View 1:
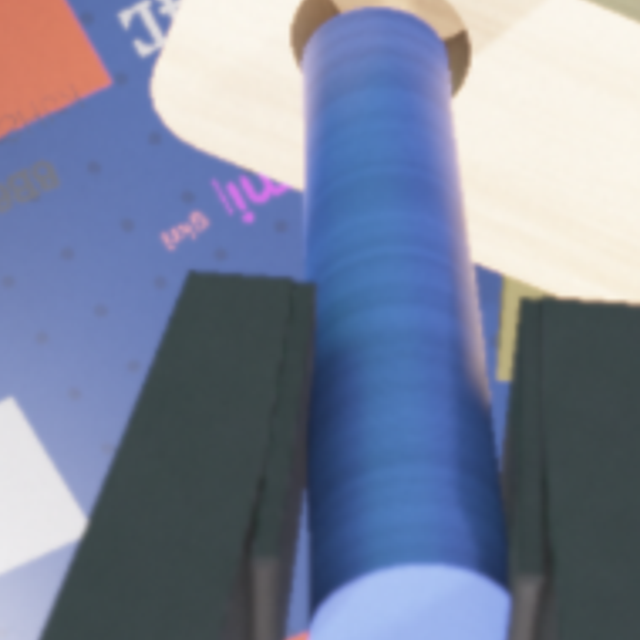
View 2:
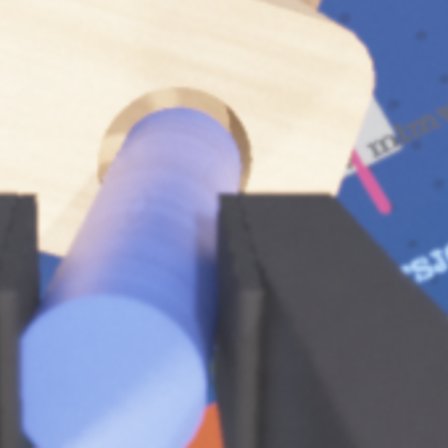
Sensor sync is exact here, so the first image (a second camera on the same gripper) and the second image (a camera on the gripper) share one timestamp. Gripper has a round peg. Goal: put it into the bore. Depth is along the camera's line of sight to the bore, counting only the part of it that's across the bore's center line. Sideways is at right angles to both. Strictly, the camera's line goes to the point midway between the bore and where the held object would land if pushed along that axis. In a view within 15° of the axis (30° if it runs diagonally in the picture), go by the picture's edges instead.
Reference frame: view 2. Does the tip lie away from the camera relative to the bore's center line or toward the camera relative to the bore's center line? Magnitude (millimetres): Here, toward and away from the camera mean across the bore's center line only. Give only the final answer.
0 mm

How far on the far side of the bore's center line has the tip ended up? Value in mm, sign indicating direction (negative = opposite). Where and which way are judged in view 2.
0

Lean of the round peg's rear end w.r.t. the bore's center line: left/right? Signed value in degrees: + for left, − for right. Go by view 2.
11

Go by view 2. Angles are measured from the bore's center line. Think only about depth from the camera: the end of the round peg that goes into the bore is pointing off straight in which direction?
Away from the camera

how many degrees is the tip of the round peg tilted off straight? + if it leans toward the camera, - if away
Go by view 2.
-7°

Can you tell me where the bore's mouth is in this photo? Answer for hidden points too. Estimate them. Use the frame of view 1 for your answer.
(380, 47)

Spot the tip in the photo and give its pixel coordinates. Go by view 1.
(374, 65)

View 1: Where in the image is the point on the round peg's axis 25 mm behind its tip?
(386, 232)

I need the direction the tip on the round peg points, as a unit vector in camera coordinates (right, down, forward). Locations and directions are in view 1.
[-0.10, -0.51, 0.85]

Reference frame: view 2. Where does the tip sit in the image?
(178, 167)

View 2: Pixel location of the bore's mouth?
(175, 163)

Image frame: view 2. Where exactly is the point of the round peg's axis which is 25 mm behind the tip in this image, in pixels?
(159, 227)

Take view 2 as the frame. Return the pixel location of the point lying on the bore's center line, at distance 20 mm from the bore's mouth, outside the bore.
(202, 210)

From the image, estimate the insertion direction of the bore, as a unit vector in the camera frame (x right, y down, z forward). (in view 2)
[-0.12, -0.29, 0.95]

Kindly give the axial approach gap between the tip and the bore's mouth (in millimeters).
3 mm

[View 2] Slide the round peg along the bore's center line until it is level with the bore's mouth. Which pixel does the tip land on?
(175, 161)

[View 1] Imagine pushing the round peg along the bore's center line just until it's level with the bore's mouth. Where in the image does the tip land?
(380, 49)
